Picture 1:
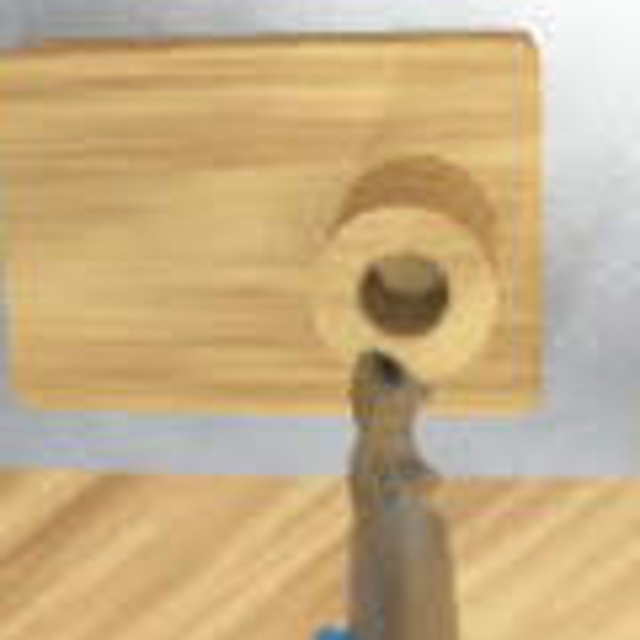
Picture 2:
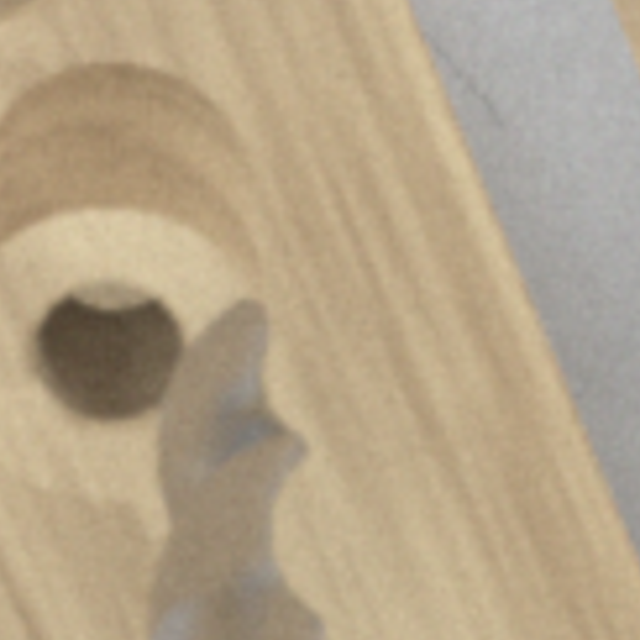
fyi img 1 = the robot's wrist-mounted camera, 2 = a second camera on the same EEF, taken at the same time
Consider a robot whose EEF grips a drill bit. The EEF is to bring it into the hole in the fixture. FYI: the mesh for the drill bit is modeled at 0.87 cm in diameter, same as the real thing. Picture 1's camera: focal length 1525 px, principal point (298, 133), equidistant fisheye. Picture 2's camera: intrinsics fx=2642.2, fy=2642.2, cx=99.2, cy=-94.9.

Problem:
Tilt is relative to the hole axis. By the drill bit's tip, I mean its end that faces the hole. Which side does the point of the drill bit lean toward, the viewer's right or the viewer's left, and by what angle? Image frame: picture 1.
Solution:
The viewer's left, 5°

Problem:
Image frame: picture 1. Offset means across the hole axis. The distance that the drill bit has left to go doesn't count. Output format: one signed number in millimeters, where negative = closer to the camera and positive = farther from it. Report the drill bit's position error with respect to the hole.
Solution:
8
